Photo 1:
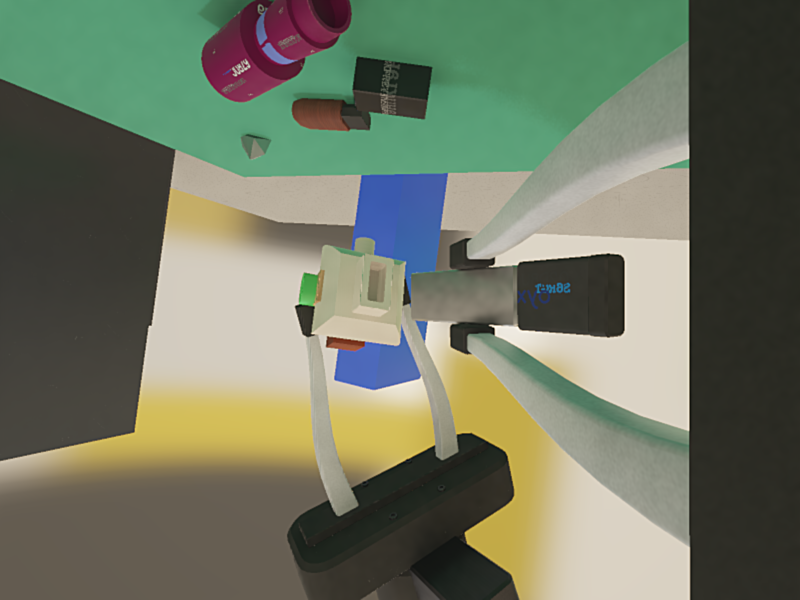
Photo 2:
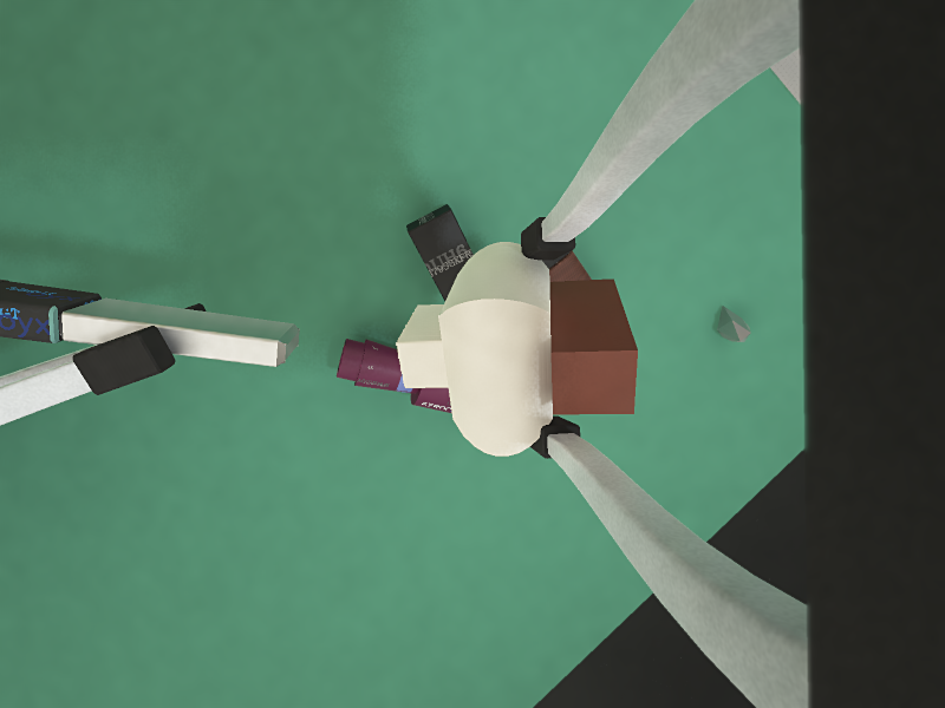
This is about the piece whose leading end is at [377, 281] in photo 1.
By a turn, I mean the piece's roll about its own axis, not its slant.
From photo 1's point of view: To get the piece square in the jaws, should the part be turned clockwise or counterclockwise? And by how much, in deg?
27 degrees counterclockwise
